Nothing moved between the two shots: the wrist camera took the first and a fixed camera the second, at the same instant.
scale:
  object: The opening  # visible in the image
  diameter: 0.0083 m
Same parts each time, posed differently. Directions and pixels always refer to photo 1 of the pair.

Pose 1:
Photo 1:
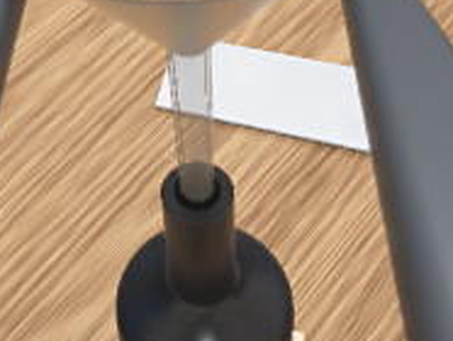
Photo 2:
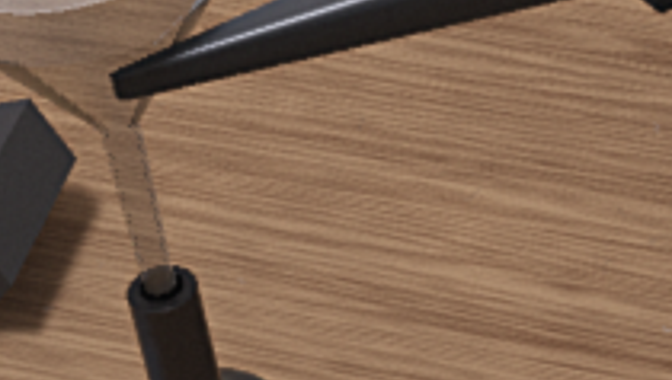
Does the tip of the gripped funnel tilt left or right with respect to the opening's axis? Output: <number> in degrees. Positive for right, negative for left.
0

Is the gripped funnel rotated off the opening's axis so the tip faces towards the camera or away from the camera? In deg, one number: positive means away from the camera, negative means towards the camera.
0

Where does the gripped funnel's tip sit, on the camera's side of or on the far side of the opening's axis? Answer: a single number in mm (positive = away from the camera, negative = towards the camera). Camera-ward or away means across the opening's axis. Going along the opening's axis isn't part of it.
0.2

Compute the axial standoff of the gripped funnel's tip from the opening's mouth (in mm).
0.7 mm

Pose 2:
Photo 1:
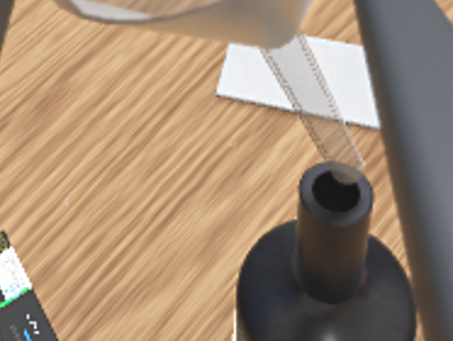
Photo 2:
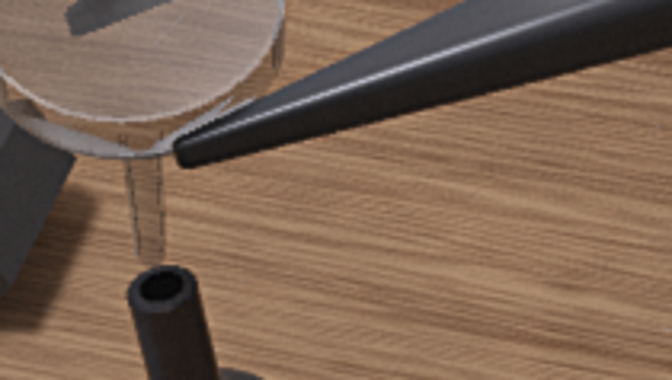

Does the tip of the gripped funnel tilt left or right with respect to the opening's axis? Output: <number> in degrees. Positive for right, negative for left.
21

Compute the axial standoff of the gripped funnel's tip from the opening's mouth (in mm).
6.5 mm

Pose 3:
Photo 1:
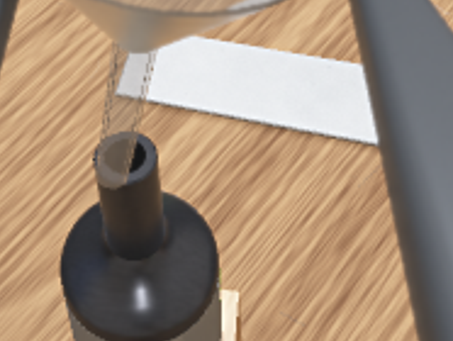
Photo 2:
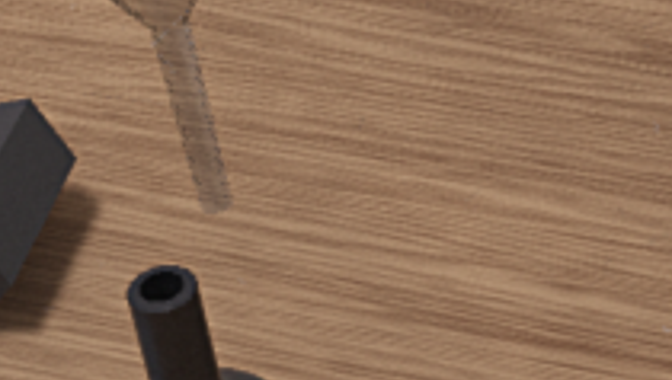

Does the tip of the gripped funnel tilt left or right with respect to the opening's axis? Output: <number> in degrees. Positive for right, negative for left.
-11

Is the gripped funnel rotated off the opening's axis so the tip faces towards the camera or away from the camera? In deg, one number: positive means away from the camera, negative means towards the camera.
4

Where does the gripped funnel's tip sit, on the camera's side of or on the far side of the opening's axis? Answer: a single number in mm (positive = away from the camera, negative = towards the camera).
-12.9

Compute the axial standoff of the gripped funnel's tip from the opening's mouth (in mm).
12.1 mm
